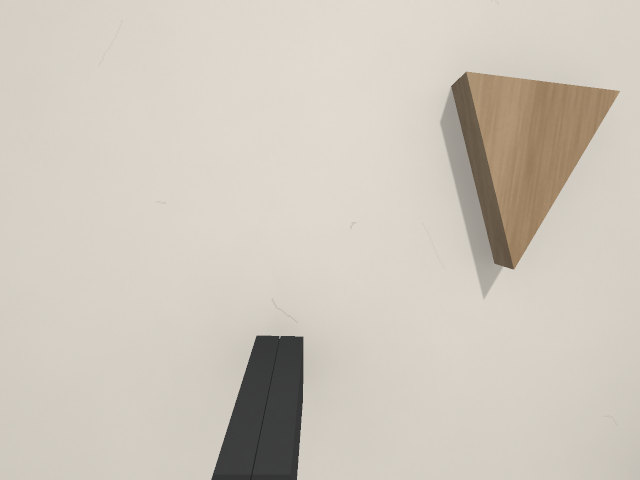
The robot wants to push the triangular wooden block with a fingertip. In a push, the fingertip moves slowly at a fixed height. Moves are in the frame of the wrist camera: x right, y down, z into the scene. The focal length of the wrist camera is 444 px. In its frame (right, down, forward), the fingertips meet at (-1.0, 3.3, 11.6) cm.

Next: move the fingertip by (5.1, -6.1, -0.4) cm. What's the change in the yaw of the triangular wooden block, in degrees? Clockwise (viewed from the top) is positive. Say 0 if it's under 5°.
16
